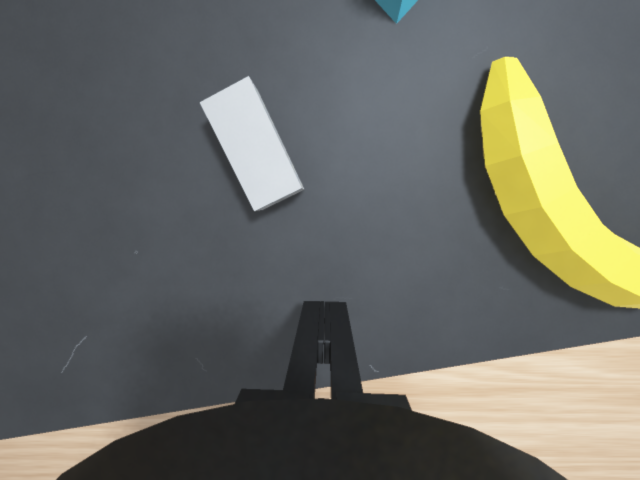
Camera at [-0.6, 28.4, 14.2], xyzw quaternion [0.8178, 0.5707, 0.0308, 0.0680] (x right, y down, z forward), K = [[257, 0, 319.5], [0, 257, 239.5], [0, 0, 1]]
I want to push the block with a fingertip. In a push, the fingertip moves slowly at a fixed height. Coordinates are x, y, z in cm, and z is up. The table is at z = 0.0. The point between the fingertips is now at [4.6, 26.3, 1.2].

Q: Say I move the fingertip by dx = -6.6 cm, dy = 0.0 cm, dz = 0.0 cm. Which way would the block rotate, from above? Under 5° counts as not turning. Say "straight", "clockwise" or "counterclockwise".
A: straight
